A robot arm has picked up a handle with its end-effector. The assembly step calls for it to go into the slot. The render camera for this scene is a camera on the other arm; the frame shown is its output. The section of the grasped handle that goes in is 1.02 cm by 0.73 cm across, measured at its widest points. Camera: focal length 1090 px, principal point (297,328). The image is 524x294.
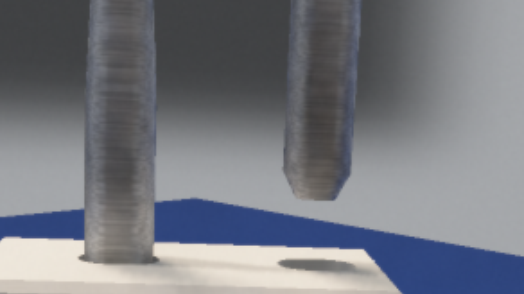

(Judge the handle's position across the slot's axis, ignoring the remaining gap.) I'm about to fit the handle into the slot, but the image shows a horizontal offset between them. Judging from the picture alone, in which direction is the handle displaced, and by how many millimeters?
Left, 0.7 mm.
